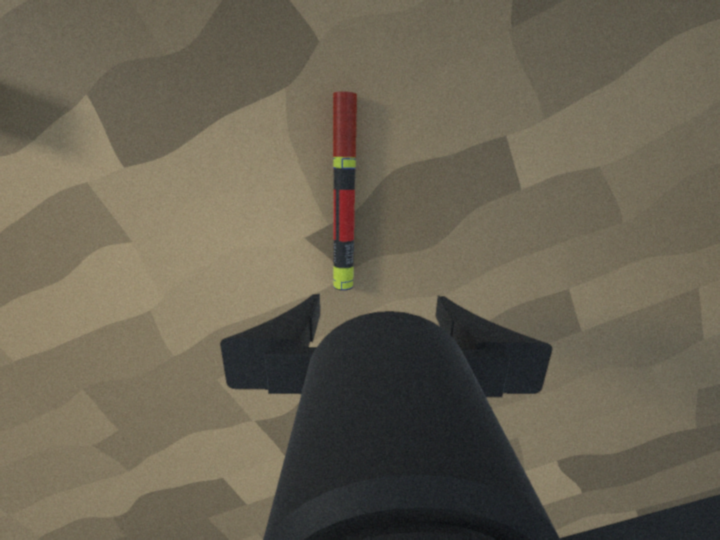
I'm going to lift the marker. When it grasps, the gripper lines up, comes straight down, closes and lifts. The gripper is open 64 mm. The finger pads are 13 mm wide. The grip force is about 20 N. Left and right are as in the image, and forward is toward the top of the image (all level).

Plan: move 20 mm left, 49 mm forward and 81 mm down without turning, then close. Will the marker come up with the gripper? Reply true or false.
true

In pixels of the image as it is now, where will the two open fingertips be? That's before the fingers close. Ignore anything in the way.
(304, 197) and (390, 199)

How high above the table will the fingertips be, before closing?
7 mm

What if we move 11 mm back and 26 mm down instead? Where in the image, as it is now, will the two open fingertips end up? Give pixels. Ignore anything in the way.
(326, 302) and (425, 303)

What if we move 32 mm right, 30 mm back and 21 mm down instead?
(375, 332) and (473, 333)

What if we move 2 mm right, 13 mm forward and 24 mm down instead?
(327, 268) and (432, 269)

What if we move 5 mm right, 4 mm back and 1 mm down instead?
(329, 309) and (444, 311)
